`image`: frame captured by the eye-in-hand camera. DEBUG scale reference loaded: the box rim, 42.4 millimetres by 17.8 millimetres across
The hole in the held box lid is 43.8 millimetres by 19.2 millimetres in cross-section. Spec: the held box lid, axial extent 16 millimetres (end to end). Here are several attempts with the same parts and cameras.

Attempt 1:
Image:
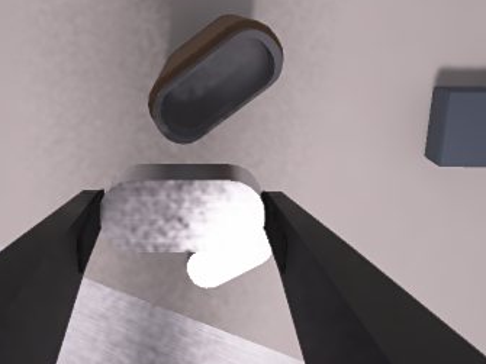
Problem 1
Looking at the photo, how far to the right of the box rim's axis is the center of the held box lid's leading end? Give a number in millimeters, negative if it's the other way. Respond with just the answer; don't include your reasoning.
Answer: -10
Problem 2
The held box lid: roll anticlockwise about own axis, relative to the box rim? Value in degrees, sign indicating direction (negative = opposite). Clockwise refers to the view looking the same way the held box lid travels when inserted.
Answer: -36
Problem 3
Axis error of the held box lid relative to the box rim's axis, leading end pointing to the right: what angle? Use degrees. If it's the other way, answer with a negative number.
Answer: 3
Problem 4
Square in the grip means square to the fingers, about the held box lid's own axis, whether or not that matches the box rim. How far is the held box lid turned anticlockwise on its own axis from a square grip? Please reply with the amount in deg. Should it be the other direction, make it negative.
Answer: 2
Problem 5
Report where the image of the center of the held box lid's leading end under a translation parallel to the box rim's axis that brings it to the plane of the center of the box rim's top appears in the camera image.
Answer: (185, 196)

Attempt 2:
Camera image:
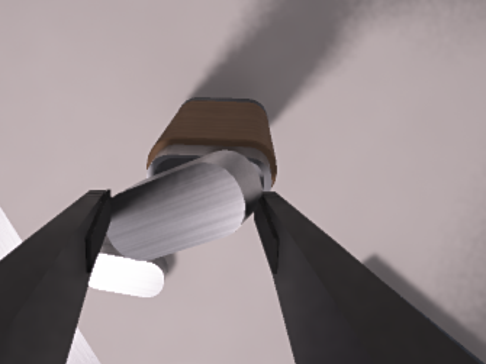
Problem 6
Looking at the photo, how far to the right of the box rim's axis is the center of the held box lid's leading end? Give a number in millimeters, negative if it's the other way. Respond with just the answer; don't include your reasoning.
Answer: -4
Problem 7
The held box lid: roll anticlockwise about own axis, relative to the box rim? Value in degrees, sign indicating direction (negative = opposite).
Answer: 26
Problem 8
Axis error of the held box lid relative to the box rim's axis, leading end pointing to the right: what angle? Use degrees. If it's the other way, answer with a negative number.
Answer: 18
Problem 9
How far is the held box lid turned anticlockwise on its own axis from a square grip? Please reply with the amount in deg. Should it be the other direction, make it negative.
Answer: 26
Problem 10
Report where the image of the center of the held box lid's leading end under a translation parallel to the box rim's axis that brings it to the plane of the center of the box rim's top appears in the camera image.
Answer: (197, 181)
